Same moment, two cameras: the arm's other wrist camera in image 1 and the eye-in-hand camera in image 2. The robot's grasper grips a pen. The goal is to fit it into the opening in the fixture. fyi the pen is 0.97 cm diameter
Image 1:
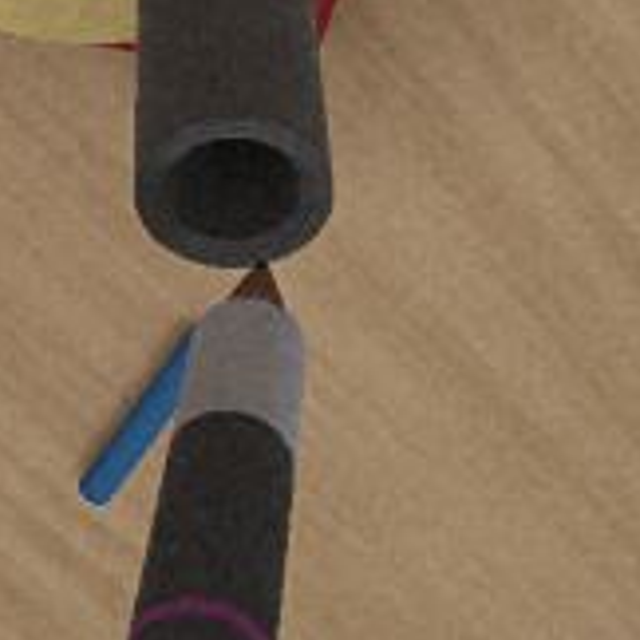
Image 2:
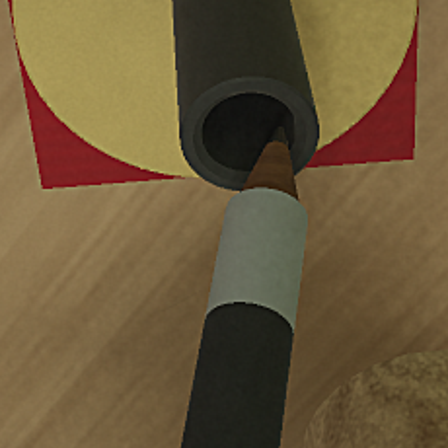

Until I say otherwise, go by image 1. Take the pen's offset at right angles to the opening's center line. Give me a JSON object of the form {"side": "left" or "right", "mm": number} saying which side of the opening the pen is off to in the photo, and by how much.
{"side": "right", "mm": 2}
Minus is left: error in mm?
2 mm
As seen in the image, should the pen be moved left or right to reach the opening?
Left
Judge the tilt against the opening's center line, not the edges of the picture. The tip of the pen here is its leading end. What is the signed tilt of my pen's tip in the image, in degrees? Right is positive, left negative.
6.4°
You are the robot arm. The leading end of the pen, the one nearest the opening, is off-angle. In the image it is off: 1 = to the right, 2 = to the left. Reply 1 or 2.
1
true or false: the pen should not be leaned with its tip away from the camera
true
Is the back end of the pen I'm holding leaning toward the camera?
Yes.
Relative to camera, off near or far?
Far
